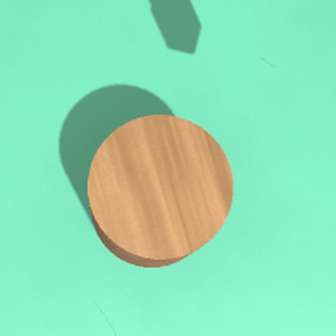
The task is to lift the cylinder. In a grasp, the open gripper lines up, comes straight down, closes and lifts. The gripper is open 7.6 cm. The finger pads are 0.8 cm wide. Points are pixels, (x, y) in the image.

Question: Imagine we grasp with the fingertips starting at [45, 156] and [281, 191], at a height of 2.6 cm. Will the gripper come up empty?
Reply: No
